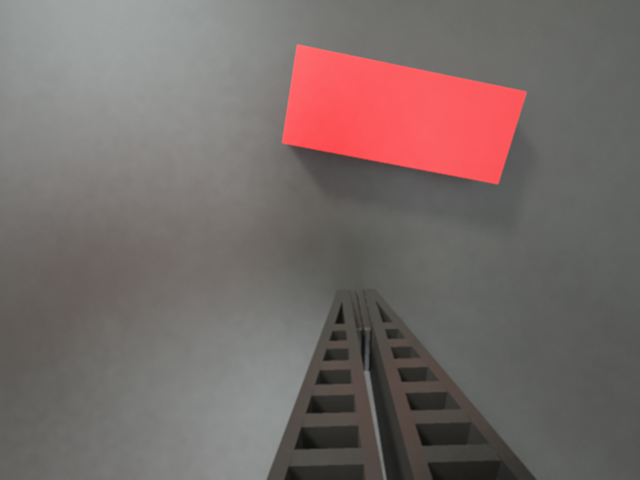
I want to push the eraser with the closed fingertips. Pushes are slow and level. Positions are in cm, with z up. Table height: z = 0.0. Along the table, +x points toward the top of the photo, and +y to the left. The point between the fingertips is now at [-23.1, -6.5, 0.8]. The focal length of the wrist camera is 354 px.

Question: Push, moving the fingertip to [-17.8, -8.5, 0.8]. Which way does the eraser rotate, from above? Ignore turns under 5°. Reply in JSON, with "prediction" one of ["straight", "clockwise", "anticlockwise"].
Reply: {"prediction": "anticlockwise"}

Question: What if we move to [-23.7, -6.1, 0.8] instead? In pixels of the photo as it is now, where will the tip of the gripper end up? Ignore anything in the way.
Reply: [344, 325]

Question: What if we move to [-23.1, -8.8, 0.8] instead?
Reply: [429, 309]
